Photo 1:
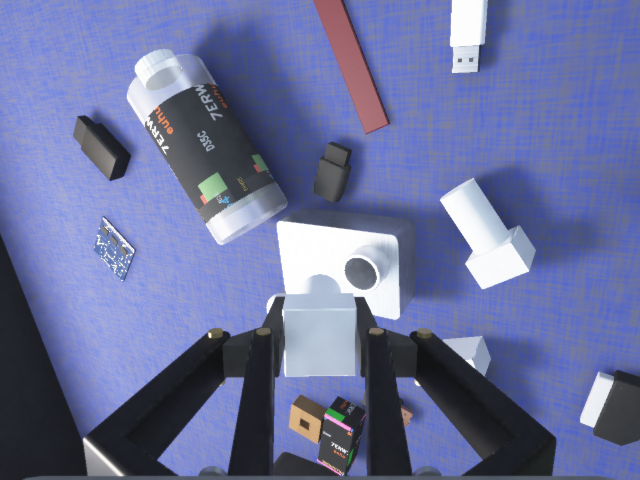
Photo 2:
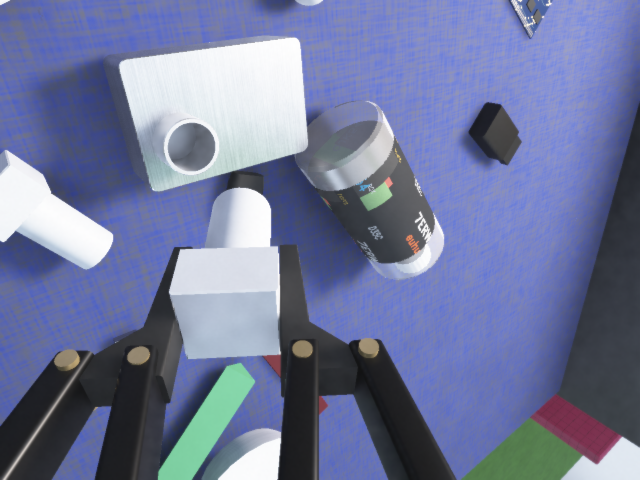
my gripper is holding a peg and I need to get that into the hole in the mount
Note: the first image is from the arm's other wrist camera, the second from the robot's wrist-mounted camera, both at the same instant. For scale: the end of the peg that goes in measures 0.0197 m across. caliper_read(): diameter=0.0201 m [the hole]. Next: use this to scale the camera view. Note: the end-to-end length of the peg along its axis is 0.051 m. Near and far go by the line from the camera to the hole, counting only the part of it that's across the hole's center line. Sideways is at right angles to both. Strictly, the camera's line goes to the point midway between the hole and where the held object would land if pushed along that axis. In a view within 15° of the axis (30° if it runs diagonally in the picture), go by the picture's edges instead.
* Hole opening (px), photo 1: (360, 273)
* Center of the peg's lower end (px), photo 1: (320, 294)
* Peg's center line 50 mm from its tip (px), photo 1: (320, 343)
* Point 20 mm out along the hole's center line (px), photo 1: (343, 290)
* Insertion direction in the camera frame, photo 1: [0.51, -0.37, 0.78]
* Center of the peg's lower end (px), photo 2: (241, 212)
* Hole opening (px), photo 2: (192, 147)
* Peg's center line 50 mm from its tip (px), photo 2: (229, 325)
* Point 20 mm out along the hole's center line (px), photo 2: (211, 158)
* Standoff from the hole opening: 46.2 mm
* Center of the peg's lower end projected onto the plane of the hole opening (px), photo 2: (192, 176)
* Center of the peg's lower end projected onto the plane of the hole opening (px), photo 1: (363, 254)

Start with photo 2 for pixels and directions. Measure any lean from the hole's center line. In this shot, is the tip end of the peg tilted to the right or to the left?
It's tilted to the right.

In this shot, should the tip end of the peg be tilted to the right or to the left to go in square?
It should be tilted to the left.

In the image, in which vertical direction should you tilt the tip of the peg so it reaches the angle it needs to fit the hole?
Down

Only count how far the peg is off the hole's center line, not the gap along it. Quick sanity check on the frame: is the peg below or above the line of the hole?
Below
